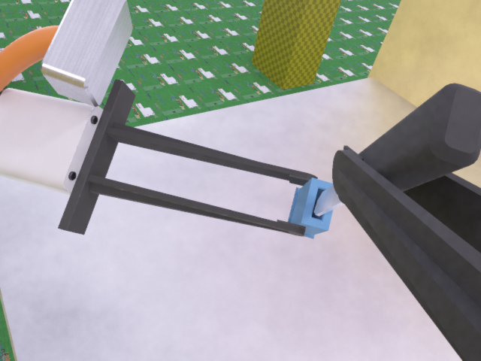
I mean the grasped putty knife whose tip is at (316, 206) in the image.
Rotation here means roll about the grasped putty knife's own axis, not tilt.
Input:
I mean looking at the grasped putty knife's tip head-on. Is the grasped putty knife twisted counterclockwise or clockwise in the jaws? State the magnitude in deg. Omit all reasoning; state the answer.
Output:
counterclockwise, 20.5°
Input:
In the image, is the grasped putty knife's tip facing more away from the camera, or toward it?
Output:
away
